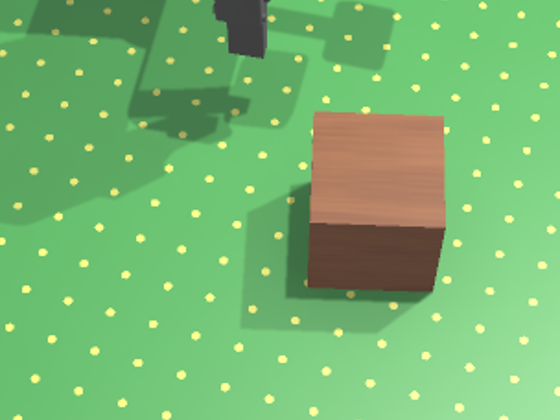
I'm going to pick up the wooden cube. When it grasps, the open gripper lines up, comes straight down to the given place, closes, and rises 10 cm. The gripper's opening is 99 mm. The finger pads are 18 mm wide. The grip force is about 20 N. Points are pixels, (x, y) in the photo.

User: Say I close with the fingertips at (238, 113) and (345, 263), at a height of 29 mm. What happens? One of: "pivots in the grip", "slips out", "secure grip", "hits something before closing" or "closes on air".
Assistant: hits something before closing
